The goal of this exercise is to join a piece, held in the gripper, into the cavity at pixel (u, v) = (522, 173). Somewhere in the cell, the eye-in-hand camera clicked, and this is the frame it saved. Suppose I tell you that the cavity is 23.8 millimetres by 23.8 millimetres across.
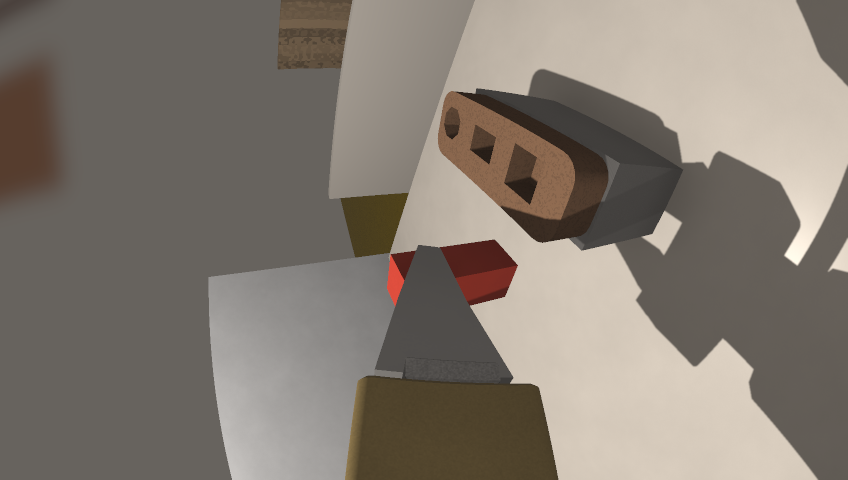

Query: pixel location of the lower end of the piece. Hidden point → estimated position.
(500, 268)
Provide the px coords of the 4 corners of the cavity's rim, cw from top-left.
(515, 143), (544, 162), (529, 205), (504, 182)
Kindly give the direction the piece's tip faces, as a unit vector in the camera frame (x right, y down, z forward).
[0.91, -0.12, 0.39]
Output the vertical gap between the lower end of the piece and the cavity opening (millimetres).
6.5 mm
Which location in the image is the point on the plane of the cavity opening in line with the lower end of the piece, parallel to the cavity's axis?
(509, 266)
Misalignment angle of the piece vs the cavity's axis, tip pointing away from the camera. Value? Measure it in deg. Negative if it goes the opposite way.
0
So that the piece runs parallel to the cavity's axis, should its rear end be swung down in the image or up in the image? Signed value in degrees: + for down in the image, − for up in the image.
0
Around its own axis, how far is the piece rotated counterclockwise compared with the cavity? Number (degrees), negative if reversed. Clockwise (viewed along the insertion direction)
0
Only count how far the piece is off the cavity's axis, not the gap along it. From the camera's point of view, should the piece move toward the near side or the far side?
Toward the near side.
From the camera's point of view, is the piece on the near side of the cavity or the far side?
The far side.
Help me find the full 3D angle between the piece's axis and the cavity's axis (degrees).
0°
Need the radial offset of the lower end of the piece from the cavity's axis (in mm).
52.8 mm
